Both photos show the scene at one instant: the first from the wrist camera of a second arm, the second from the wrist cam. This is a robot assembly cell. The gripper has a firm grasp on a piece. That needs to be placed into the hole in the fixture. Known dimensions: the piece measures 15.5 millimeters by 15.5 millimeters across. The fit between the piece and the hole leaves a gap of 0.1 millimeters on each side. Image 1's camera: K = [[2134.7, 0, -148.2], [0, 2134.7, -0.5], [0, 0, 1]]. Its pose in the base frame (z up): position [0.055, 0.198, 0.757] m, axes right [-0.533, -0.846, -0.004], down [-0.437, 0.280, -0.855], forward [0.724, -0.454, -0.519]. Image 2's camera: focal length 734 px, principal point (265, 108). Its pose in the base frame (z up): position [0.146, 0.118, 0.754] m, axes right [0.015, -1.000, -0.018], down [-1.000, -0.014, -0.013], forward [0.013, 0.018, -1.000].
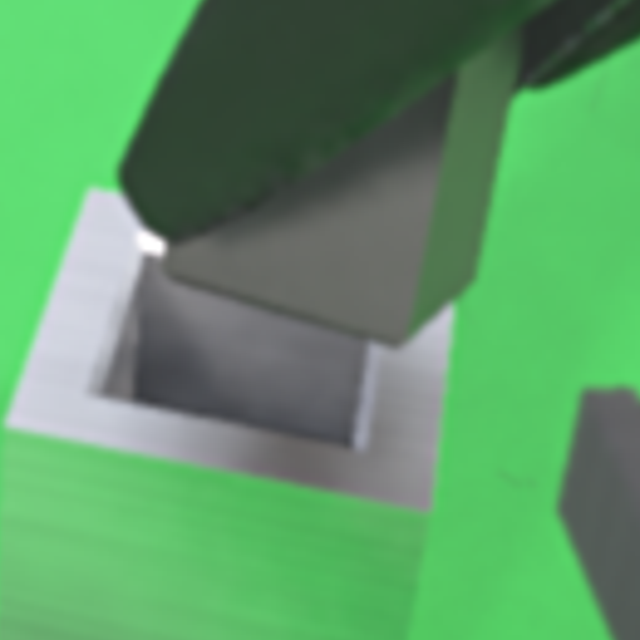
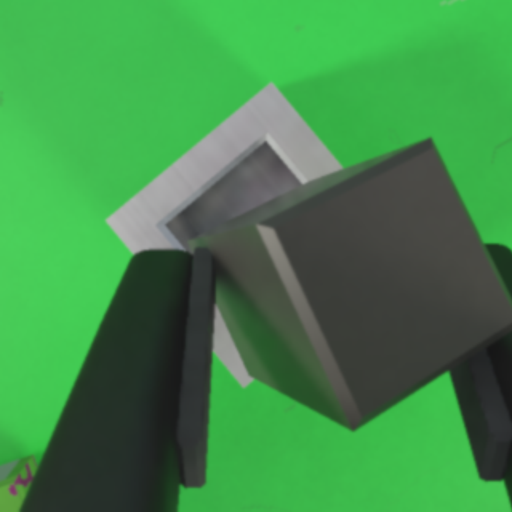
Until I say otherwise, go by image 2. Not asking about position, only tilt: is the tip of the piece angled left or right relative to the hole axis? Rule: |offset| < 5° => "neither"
Left
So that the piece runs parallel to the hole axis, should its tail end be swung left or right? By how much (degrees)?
Left, 16°
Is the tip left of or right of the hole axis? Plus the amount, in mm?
Right, 2 mm
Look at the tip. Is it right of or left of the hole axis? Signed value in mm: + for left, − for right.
-2
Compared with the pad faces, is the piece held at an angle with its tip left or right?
Left
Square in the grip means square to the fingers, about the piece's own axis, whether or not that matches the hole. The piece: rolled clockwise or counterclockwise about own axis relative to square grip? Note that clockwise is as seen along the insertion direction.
Counterclockwise
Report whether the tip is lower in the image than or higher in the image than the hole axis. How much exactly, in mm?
Lower, 4 mm
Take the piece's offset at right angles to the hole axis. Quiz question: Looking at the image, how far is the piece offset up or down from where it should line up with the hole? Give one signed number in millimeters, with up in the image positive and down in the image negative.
-4 mm
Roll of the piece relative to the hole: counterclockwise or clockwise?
Clockwise
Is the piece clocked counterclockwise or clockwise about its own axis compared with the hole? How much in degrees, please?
Clockwise, 15°
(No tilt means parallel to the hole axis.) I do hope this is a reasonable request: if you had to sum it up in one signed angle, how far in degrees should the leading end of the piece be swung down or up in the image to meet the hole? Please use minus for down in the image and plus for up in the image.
+11°
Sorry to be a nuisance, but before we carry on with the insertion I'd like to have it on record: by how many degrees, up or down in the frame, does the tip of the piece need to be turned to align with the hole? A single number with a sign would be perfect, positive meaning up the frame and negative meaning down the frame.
+11°
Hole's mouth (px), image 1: (243, 334)
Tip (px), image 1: (319, 287)
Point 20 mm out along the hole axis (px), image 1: (274, 75)
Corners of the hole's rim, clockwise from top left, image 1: (145, 241), (379, 283), (354, 440), (99, 389)
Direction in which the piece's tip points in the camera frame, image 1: [-0.13, 0.97, 0.21]
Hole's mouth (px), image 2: (257, 234)
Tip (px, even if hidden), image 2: (278, 274)
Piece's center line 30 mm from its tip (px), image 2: (396, 275)
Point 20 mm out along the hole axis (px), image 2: (251, 269)
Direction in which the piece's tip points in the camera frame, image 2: [-0.27, 0.21, 0.94]
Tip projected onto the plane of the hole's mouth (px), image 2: (278, 265)
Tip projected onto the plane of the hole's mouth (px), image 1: (310, 351)
